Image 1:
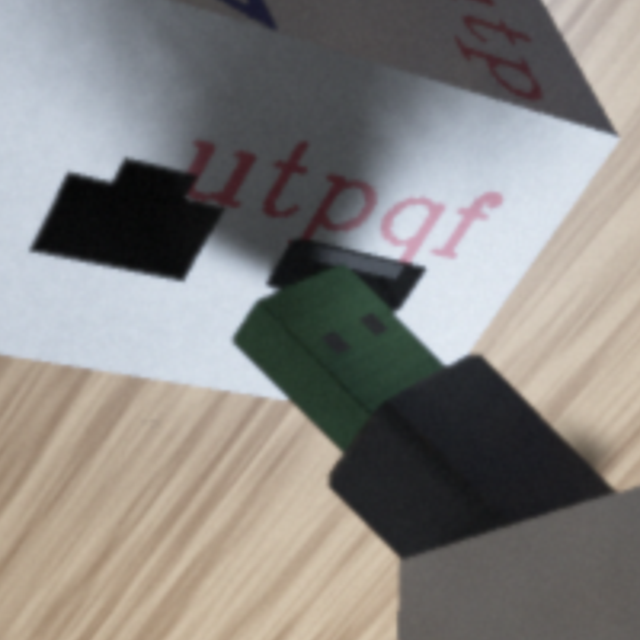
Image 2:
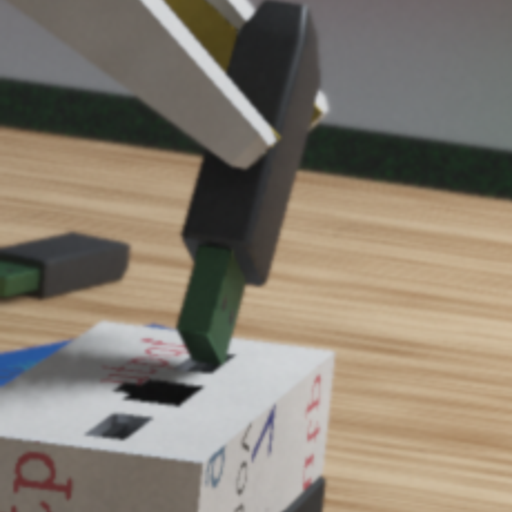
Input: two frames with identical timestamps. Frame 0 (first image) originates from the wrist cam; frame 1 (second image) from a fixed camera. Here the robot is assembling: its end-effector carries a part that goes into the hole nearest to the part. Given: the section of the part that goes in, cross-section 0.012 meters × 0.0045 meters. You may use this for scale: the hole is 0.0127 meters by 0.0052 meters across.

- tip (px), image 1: [286, 299]
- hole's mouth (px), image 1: [347, 276]
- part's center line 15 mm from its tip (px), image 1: [428, 442]
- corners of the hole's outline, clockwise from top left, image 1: [293, 236], [429, 267], [398, 314], [262, 286]
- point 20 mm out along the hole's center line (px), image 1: [438, 470]
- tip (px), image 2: [199, 348]
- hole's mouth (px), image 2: [205, 361]
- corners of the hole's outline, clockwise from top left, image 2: [171, 369], [199, 349], [237, 354], [211, 374]
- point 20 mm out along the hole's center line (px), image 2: [220, 212]
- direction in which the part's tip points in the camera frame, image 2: [-0.15, 0.89, -0.43]
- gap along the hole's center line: 3 mm
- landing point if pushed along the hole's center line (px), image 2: [197, 372]
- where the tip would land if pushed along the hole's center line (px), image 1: [272, 268]
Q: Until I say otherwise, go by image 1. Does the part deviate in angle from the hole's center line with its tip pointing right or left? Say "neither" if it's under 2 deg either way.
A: left
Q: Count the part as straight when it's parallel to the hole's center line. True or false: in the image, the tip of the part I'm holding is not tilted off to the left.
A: False
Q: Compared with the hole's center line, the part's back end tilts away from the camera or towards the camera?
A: away
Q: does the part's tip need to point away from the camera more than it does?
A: yes
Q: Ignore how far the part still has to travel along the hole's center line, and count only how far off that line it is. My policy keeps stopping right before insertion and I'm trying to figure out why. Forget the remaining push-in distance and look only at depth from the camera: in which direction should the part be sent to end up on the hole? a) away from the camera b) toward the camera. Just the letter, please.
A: a
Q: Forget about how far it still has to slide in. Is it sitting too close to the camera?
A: Yes
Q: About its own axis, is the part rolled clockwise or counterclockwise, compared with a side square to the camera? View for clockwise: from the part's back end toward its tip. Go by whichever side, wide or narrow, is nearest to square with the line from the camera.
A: counterclockwise
